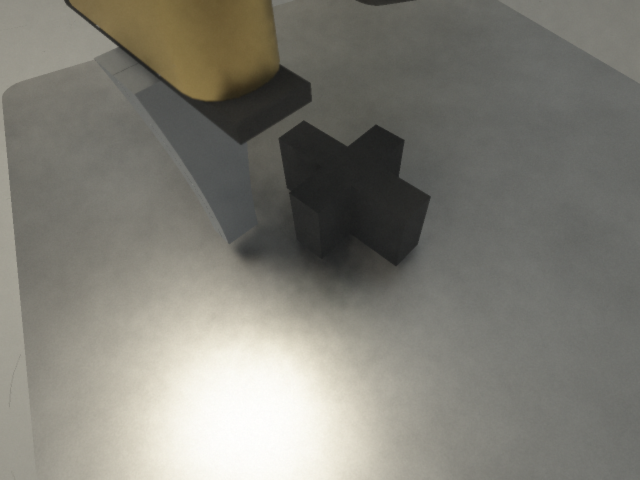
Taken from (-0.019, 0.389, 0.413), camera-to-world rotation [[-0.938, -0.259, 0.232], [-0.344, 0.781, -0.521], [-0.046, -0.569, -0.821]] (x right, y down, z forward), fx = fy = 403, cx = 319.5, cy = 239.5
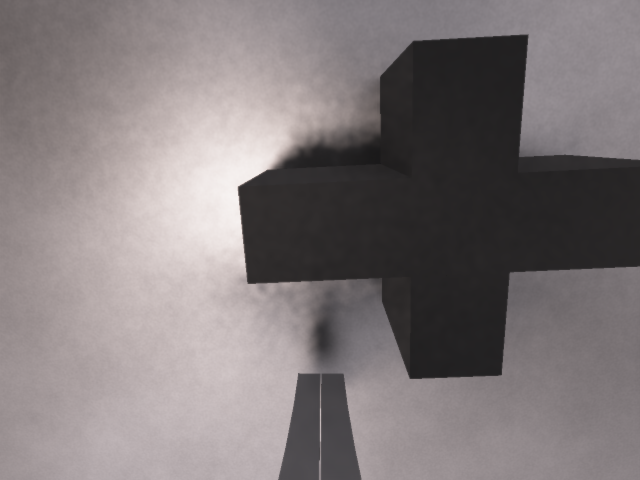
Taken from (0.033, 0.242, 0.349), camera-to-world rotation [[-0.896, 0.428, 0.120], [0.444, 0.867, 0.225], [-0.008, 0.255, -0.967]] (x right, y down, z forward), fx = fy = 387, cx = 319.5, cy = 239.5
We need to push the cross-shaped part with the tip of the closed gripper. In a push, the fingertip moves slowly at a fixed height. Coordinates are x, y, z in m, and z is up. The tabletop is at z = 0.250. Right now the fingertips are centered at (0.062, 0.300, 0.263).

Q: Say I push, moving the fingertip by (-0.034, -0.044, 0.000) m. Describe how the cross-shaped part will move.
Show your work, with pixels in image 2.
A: The push goes from (320, 398) to (369, 185).
In image 2, it goes mostly up.
The center of mass is at (433, 208). Projected to the push's height, it's at (428, 205).
The push's line passes left of the center of mass.
Pushing up, left of the center of mass, turns it clockwise.
Answer: It slides, and turns clockwise by about 25° (seen from above).

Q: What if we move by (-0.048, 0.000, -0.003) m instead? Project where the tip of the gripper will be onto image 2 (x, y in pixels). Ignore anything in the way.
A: (491, 317)
